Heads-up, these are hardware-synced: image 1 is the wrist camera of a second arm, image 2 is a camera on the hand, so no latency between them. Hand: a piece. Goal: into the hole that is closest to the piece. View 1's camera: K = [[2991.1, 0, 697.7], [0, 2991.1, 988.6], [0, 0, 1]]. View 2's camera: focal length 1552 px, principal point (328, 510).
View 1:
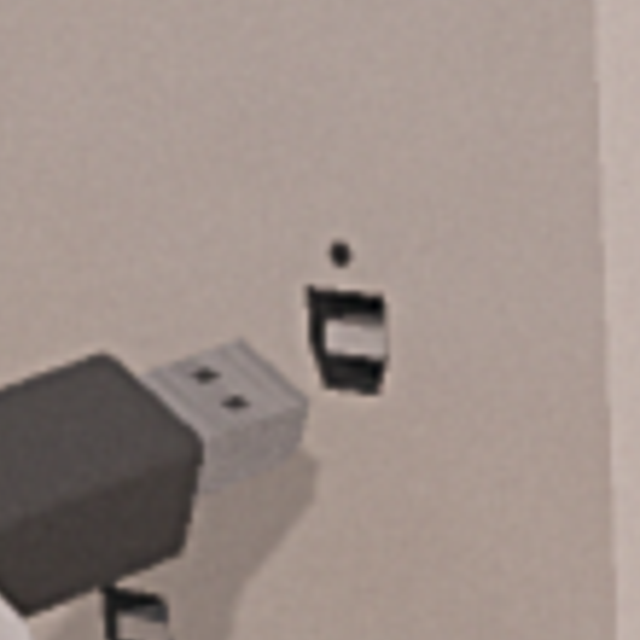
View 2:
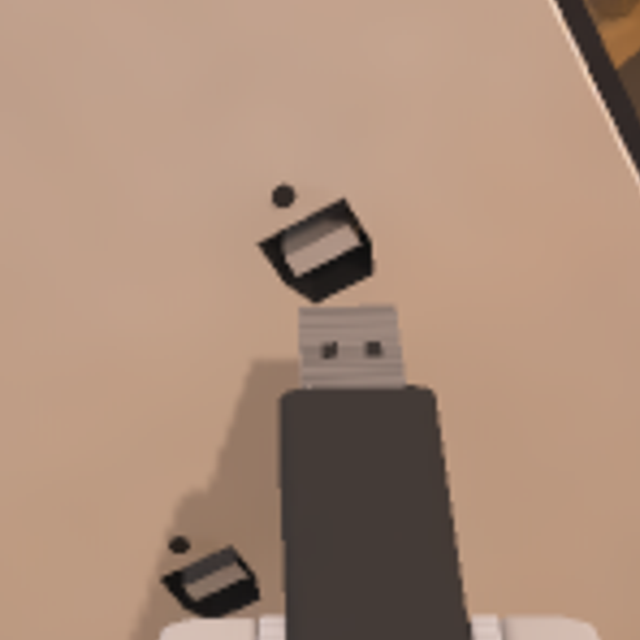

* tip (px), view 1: (270, 405)
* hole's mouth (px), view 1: (348, 342)
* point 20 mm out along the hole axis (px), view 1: (153, 385)
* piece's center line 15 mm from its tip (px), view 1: (114, 465)
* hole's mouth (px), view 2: (322, 255)
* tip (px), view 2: (346, 337)
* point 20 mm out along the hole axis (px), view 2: (334, 384)
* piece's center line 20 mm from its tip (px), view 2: (362, 511)
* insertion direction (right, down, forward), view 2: [-0.05, -0.63, 0.78]
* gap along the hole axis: 9 mm
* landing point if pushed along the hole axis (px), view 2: (340, 285)
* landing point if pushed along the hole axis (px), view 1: (350, 386)

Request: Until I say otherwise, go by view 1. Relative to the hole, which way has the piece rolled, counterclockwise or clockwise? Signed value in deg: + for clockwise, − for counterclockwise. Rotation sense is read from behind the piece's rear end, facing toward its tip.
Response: 30

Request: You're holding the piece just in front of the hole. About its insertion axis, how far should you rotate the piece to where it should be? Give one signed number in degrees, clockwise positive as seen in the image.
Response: -30°

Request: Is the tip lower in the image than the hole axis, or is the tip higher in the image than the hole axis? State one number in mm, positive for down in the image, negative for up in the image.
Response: 3

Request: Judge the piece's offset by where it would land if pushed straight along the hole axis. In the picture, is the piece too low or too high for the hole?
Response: It's too low in the picture.

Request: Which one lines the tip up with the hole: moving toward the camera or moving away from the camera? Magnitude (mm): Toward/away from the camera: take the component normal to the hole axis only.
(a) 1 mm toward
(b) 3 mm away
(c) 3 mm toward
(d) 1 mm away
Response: a

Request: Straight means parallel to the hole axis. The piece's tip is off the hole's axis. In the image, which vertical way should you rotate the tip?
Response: Down

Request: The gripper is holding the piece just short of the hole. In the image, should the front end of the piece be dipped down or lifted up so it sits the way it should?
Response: down

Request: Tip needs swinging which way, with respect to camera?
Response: Away from the camera.
